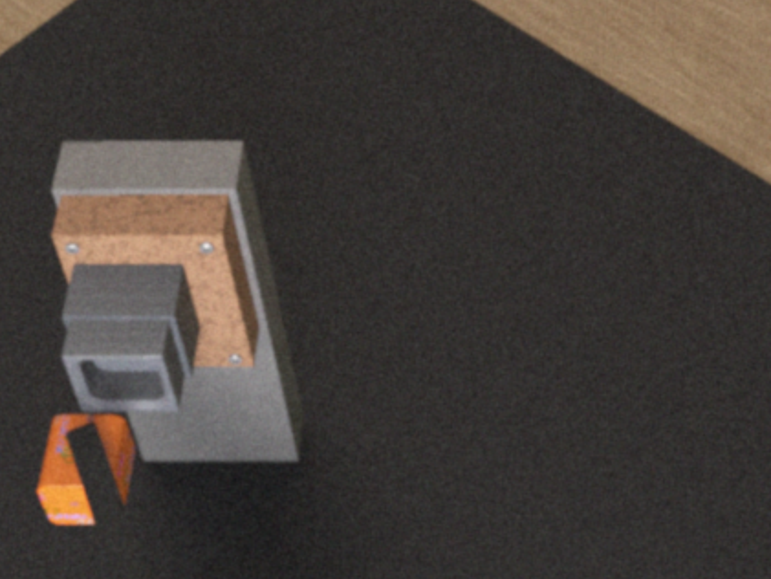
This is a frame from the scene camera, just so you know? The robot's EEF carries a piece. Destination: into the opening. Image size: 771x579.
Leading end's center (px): [94, 433]
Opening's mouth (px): [121, 384]
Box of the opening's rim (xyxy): [75, 363, 165, 405]
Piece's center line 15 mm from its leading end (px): [86, 476]
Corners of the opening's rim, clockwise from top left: [75, 363], [152, 363], [165, 405], [90, 405]
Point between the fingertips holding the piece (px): [89, 453]
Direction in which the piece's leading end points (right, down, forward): [0.02, -0.72, 0.69]
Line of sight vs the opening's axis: 59 degrees
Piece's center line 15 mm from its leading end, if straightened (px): [86, 476]
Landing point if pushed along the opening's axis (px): [100, 406]

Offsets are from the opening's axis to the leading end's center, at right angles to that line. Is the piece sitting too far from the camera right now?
Yes

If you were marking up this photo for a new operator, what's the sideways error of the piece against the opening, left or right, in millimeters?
Left, 5.1 mm

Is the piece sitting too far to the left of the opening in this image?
Yes
